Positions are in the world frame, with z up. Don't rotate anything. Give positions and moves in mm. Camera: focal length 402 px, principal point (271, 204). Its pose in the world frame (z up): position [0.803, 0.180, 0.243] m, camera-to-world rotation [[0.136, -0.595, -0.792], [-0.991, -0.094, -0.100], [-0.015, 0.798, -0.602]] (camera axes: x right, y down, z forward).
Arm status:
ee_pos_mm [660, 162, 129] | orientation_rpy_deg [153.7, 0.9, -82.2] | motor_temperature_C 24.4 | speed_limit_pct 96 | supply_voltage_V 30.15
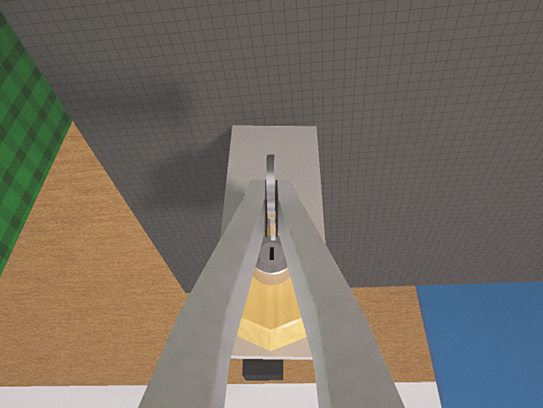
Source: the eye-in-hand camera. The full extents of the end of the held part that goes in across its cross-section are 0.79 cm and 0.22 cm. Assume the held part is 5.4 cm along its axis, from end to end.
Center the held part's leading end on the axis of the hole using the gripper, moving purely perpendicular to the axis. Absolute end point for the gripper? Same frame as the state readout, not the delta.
[660, 163, 129]
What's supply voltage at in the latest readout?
30.15 V
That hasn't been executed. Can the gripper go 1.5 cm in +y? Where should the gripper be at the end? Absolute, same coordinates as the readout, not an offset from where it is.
[660, 177, 129]
